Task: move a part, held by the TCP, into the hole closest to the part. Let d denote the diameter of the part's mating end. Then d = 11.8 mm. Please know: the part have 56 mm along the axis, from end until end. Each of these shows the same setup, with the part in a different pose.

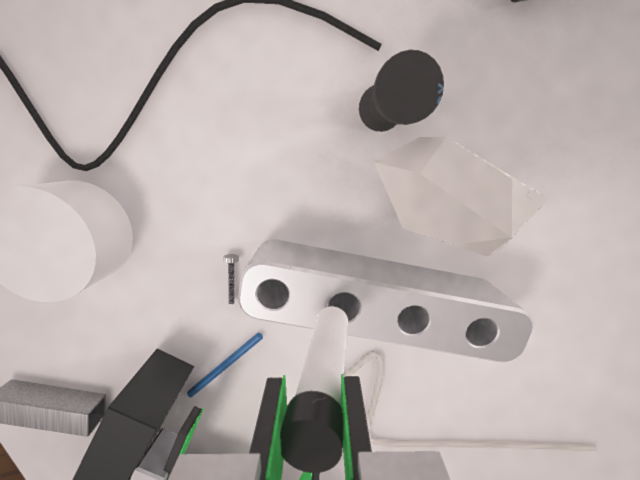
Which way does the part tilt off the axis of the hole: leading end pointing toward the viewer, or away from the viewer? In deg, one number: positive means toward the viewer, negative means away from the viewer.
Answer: -1

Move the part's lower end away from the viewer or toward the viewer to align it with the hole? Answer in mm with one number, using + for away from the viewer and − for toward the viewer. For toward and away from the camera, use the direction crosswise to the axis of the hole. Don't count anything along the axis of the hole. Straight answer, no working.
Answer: -1.4

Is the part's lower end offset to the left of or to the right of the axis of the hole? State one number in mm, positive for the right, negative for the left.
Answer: -4.9

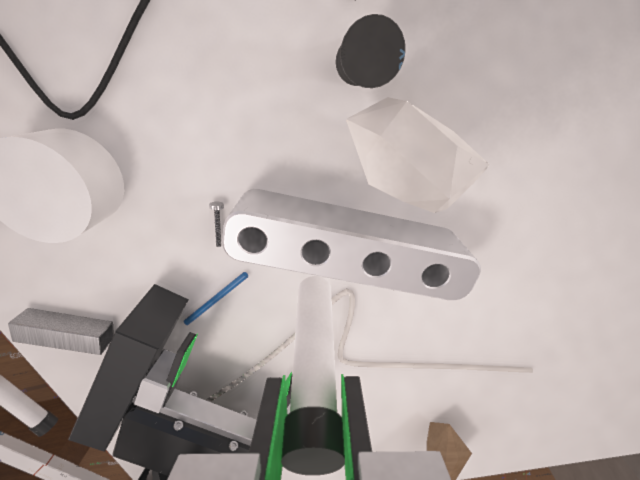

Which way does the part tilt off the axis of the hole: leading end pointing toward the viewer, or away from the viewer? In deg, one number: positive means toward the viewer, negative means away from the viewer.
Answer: +9

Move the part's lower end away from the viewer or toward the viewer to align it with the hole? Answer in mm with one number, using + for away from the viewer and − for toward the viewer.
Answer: +2.3

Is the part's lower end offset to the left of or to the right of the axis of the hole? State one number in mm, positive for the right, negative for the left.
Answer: 0.0

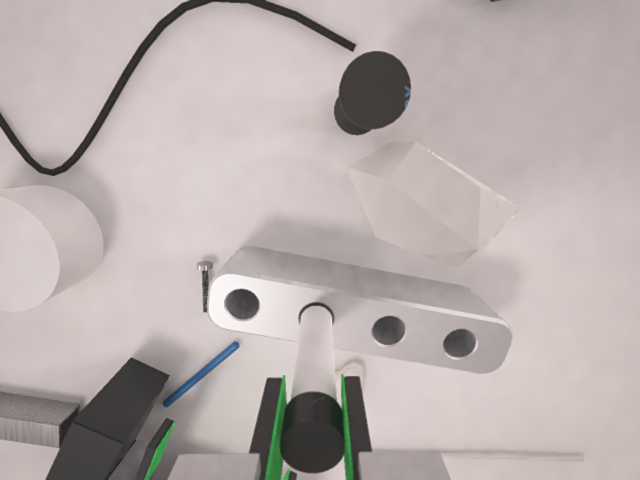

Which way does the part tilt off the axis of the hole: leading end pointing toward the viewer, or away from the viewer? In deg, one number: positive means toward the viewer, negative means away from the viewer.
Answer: 0

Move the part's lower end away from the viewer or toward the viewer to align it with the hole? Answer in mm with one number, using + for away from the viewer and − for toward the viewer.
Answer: 0.0

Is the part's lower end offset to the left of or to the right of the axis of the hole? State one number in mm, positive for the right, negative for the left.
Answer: 0.0

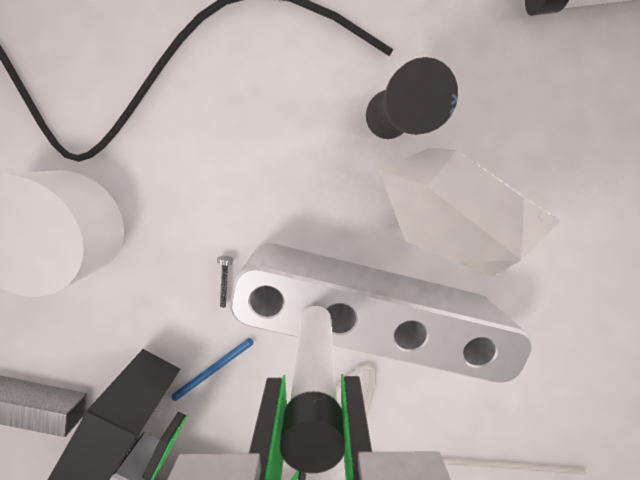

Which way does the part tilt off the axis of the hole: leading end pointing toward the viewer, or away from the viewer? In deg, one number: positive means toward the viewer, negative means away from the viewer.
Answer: 0

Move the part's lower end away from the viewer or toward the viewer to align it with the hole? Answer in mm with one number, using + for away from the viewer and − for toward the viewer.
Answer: +0.7

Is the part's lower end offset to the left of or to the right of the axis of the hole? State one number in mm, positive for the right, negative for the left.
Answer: -9.1
